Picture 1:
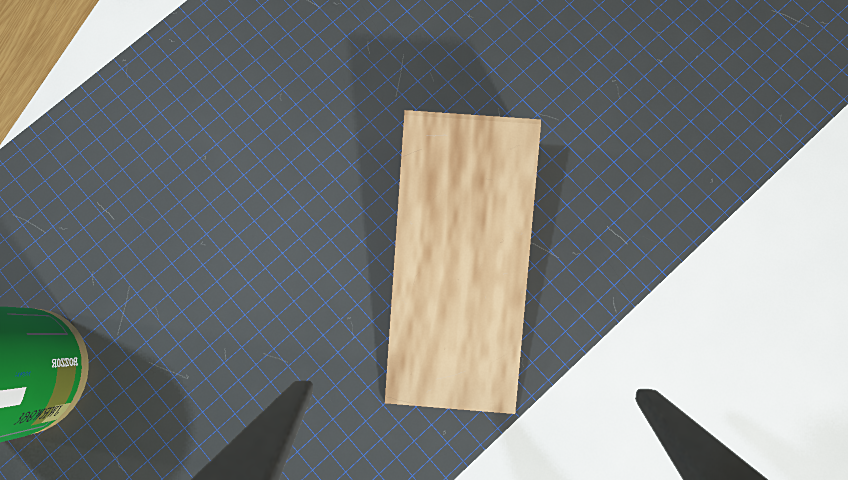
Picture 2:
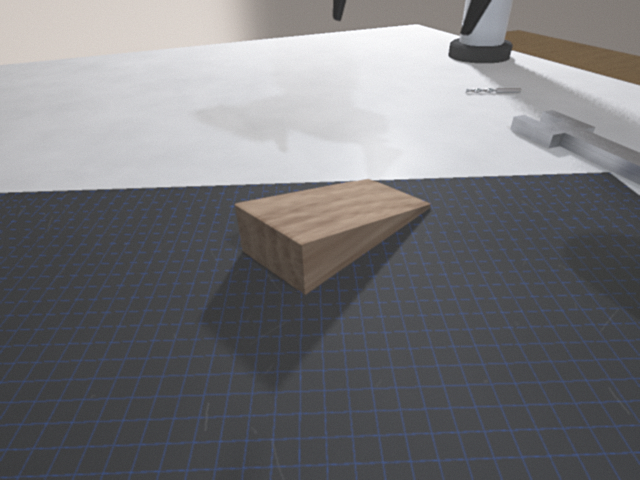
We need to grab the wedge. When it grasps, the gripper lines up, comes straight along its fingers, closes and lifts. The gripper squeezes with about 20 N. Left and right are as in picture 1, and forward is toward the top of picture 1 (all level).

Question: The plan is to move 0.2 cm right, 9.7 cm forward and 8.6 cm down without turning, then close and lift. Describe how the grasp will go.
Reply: It's held firmly, and lifts cleanly.

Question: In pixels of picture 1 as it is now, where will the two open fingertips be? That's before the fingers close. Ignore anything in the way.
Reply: [367, 125] and [552, 128]
